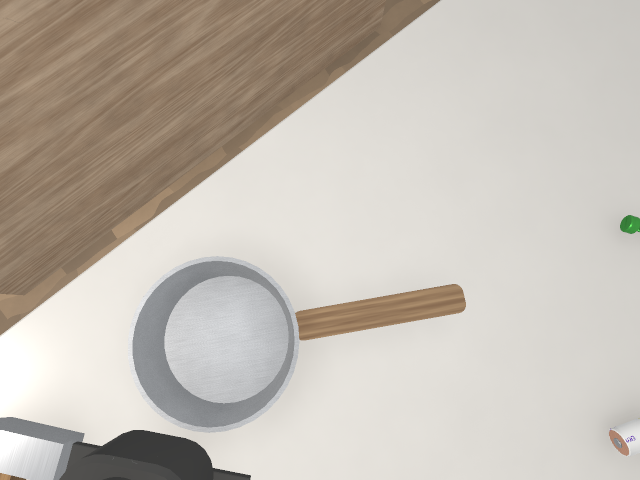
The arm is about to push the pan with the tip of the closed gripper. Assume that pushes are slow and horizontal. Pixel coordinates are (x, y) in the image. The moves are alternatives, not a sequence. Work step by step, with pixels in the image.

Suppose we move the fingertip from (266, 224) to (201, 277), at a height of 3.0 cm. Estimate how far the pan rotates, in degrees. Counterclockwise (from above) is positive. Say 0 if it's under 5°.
Center of mass: (235, 336)
Looking along the push, its line passes 5.2 cm right of the center of mass.
Pushing on the right turns it counterclockwise.
Answer: 19

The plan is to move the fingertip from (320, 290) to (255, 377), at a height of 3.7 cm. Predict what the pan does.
Center of mass: (235, 336)
Looking along the push, its line passes 3.3 cm left of the center of mass.
Pushing on the left turns it clockwise.
Answer: It slides, and turns clockwise by about 40° (seen from above).

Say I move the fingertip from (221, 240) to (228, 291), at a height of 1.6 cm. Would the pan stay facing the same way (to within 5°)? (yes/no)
Center of mass: (235, 336)
Looking along the push, its line passes 0.1 cm right of the center of mass.
That leaves almost no lever to turn it.
Answer: yes
